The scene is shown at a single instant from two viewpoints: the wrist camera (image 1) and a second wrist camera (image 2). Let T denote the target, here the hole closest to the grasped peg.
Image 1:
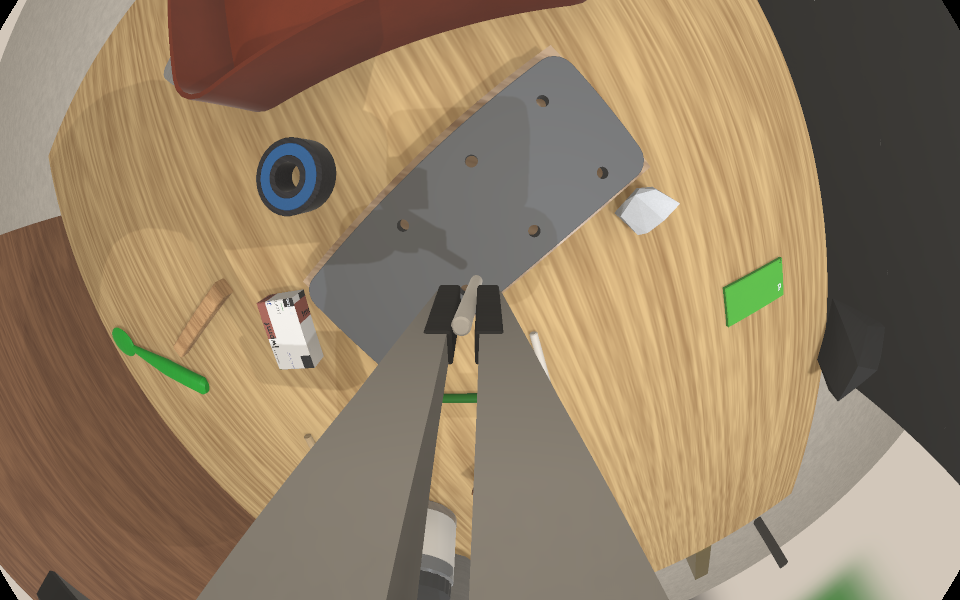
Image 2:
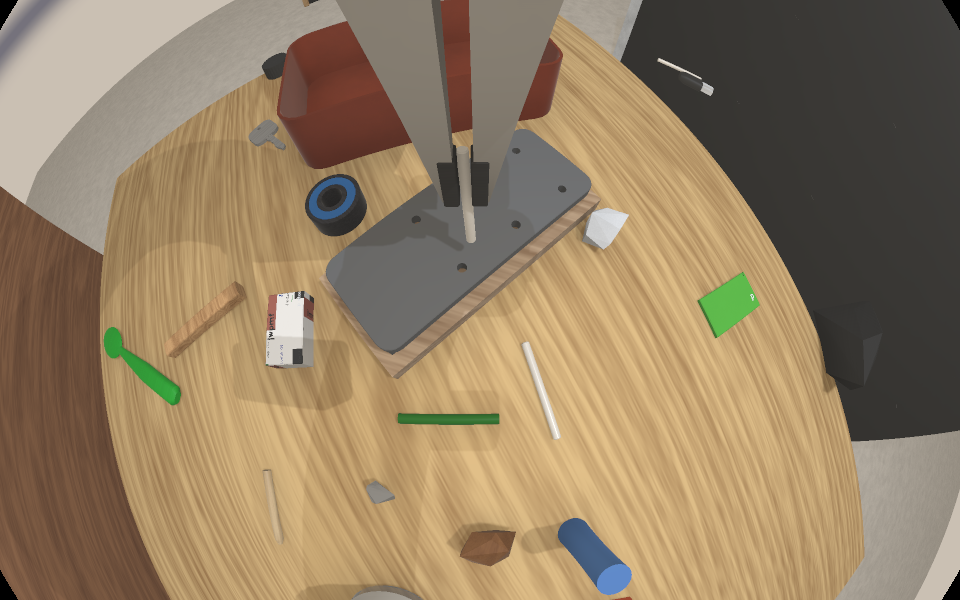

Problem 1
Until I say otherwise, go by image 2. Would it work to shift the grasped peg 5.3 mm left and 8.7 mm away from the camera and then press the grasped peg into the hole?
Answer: No. That move goes the wrong way. Swing the grasped peg's tail end 3° right and 7° toward the camera, pivoting on its tip. Move the grasped peg 5.3 mm left and 8.7 mm toward the camera. Then push it straight in.
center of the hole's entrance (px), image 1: [466, 290]
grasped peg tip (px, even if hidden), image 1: [476, 280]
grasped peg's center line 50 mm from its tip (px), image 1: [464, 316]
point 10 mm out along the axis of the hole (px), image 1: [465, 298]
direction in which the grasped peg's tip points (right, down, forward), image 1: [0.05, -0.23, 0.97]
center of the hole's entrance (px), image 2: [461, 267]
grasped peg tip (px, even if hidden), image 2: [471, 239]
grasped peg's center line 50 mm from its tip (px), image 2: [463, 166]
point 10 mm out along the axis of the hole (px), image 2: [461, 259]
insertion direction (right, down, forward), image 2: [-0.02, 0.30, 0.95]
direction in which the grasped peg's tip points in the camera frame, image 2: [0.04, 0.41, 0.91]
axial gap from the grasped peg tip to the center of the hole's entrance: 14.6 mm
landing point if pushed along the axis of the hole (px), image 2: [471, 252]
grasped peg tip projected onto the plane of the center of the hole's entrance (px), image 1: [476, 271]
